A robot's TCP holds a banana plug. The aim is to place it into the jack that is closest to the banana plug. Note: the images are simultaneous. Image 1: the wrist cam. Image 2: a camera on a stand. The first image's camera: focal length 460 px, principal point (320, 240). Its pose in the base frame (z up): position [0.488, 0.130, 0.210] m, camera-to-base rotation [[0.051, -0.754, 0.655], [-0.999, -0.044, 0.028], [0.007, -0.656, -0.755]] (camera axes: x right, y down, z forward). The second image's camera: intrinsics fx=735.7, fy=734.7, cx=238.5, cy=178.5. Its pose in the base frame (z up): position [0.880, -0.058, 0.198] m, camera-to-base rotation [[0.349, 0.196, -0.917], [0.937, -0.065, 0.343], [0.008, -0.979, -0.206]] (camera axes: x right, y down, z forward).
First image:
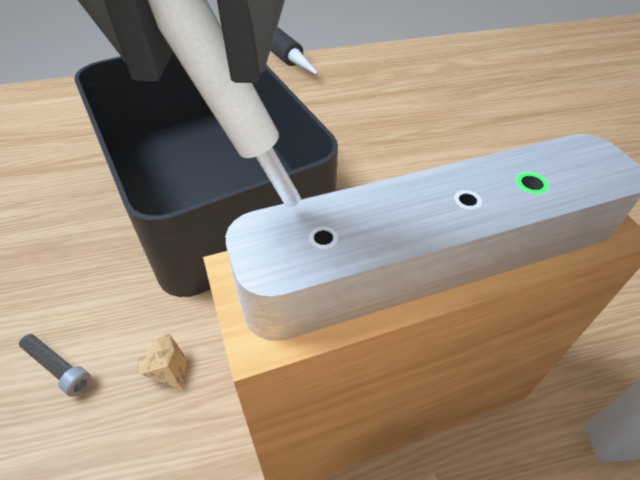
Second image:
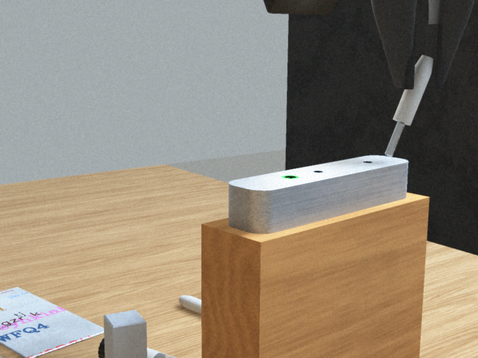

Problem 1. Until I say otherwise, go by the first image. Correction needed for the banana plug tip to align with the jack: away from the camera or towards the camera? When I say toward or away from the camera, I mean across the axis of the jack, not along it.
Towards

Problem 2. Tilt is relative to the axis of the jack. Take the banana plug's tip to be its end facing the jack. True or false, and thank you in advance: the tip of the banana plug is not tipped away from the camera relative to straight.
True

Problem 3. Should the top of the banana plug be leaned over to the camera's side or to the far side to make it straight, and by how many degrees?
To the camera's side, 2 degrees.

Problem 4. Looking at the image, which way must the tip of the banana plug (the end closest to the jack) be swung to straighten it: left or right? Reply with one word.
left

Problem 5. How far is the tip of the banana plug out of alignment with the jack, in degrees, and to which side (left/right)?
22 degrees, right

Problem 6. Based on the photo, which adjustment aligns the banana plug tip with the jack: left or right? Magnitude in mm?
6.8 mm right

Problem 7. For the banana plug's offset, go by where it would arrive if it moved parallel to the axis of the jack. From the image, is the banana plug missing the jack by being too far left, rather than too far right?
Yes

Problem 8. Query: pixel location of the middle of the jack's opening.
(323, 237)

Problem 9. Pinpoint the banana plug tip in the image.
(293, 202)

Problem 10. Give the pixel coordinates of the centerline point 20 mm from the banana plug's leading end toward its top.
(253, 135)

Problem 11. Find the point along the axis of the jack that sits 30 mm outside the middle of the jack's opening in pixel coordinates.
(325, 128)

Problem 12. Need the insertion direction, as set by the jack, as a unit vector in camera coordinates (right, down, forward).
[-0.01, 0.66, 0.76]

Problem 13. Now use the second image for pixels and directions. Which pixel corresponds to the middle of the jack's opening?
(367, 162)

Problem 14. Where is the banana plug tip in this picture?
(388, 155)

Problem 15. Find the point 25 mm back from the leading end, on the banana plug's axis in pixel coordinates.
(406, 109)

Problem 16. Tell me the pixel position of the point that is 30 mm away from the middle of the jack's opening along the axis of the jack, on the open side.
(370, 103)

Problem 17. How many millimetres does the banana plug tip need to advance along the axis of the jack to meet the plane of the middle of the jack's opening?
4.1 mm

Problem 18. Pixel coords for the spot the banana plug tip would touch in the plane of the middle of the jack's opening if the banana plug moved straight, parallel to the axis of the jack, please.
(387, 163)

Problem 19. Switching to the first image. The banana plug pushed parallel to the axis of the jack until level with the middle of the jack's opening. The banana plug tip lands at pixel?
(294, 214)

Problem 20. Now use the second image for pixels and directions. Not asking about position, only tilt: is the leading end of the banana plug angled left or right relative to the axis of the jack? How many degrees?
19 degrees left

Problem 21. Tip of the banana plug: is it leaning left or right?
Left.
